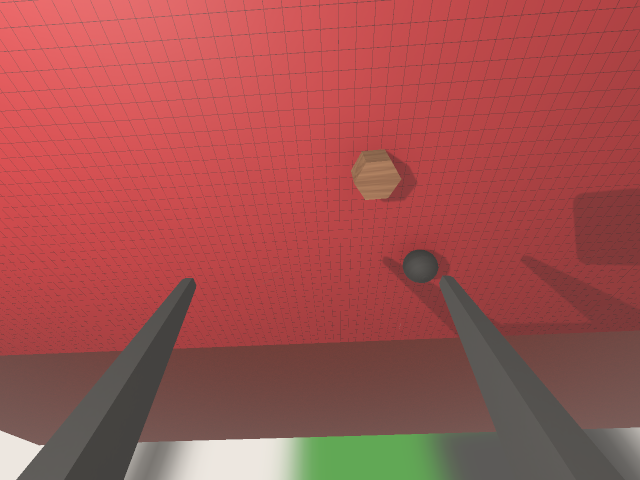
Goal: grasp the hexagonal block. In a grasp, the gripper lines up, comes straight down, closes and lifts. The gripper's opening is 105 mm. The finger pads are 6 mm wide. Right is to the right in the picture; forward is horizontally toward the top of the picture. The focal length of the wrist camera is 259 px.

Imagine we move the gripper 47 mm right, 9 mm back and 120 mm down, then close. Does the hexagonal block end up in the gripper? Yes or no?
Yes

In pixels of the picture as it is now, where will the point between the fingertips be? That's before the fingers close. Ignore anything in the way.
(374, 177)

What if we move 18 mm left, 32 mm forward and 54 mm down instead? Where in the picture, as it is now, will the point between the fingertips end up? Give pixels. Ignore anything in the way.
(283, 159)

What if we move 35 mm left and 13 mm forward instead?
(229, 258)
